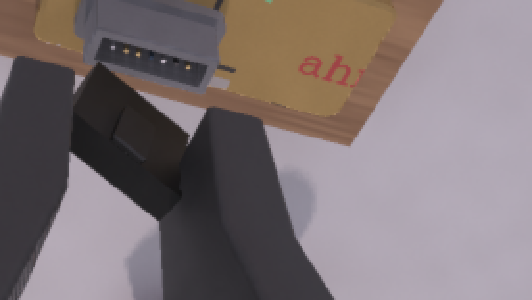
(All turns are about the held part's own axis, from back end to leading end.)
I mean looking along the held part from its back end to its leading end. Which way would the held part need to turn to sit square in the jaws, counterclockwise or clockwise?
Counterclockwise
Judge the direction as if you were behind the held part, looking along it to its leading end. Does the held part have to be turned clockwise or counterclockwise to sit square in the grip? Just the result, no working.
Counterclockwise
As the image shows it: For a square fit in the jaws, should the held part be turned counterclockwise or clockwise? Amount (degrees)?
Counterclockwise, 20 degrees
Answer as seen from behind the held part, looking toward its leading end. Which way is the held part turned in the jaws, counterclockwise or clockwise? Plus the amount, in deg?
Clockwise, 20 degrees
